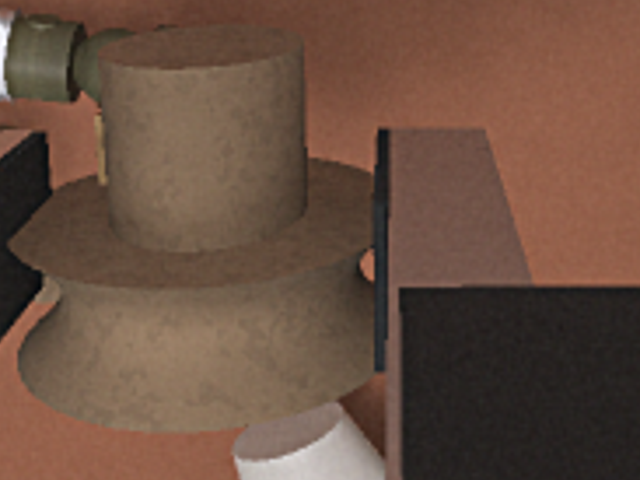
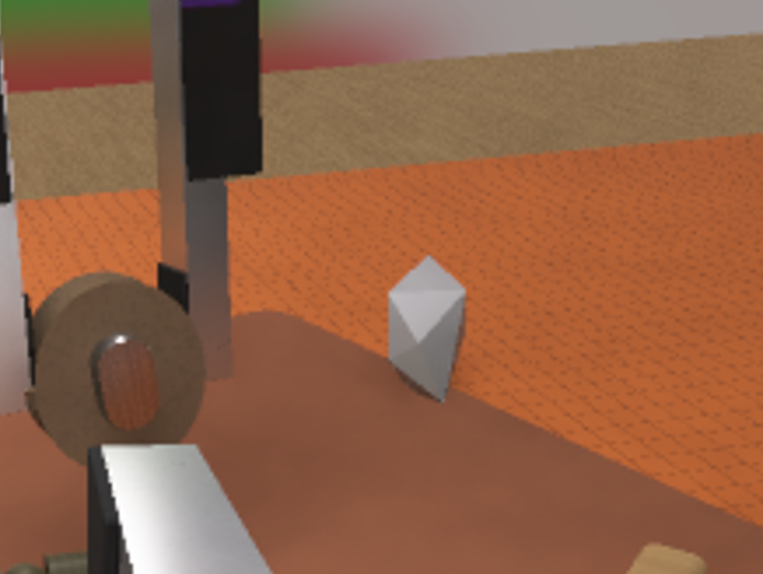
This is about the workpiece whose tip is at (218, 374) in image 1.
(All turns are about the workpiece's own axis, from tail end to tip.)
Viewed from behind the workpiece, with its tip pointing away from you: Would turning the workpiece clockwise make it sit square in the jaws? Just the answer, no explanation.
No

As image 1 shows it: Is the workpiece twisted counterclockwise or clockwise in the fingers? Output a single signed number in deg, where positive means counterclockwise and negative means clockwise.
-7.0
